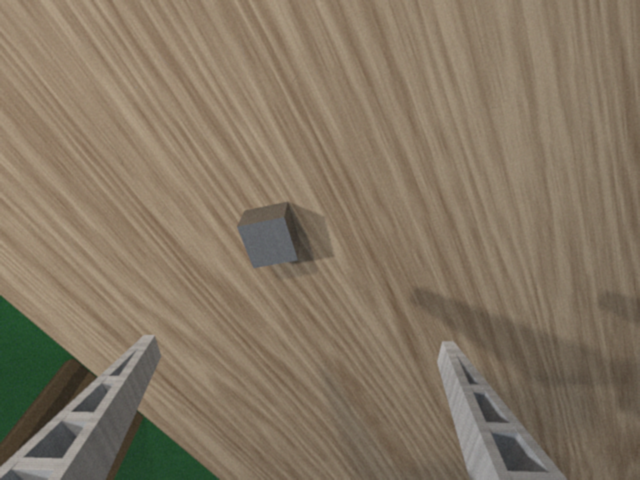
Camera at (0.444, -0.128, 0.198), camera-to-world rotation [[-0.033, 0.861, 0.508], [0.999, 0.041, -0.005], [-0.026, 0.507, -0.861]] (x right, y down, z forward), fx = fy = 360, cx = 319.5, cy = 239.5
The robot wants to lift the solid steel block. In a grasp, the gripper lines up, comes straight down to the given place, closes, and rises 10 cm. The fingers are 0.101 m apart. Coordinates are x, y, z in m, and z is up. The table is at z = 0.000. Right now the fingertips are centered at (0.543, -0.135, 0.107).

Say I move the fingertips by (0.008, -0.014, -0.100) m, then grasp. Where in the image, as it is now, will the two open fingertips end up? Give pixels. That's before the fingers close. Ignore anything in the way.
(205, 230) and (370, 232)

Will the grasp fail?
No
